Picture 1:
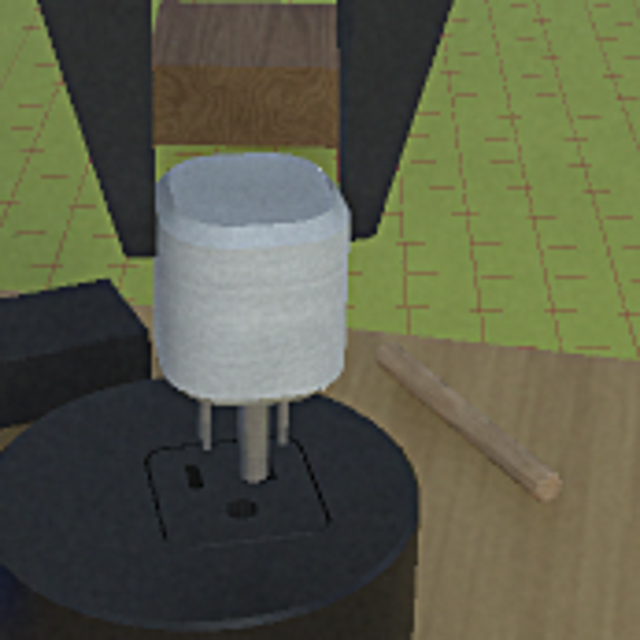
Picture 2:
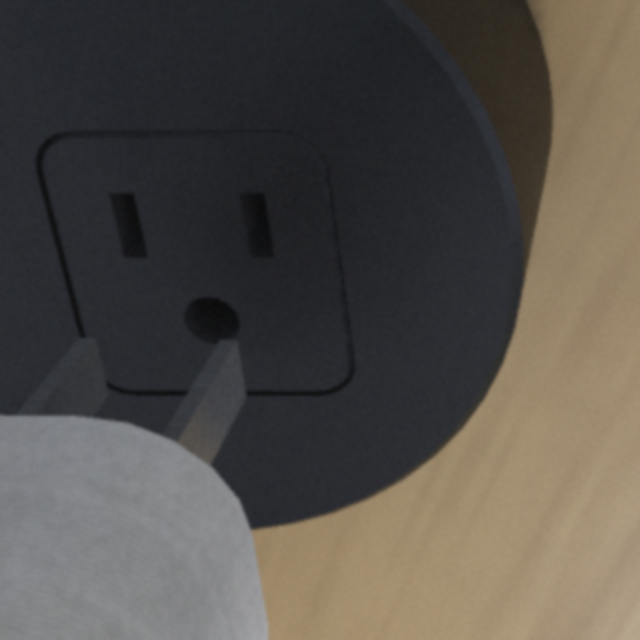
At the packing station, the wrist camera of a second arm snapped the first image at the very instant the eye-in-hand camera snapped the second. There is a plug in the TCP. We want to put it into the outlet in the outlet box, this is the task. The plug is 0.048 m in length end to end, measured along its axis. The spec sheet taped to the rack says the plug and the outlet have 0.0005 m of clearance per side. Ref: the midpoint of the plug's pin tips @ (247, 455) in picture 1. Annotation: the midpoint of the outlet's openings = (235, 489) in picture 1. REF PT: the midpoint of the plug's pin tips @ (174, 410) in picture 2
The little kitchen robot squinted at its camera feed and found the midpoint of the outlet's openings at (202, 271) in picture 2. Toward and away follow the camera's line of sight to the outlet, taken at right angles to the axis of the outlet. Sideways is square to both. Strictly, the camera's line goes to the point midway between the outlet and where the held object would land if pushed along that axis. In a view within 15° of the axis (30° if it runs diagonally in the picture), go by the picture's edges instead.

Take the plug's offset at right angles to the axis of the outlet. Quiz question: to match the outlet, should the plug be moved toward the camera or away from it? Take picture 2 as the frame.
Toward it
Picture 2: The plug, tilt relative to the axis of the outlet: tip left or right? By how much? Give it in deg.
left, 0.4°
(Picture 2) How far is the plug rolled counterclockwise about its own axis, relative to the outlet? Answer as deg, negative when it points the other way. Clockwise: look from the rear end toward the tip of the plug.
-1.2
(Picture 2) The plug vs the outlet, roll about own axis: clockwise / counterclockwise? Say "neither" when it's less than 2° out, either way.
neither
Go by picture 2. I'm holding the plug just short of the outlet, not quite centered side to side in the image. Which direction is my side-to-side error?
Rightward.
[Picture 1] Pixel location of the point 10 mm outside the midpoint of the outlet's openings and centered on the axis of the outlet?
(235, 440)
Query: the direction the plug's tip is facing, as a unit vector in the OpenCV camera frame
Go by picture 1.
[-0.02, 0.89, 0.46]
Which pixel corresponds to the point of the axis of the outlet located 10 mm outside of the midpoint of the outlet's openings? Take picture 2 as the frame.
(161, 327)
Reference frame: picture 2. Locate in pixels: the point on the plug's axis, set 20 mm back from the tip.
(73, 575)
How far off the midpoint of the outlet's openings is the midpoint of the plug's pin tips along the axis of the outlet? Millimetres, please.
11.9 mm
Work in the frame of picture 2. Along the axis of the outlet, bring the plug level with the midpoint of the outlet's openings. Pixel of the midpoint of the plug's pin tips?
(220, 337)
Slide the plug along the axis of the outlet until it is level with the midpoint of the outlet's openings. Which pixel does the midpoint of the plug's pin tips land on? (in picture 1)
(247, 515)
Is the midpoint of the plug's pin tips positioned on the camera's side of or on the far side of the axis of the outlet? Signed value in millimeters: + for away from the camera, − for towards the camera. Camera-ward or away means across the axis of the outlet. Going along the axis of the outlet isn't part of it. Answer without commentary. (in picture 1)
-7.7
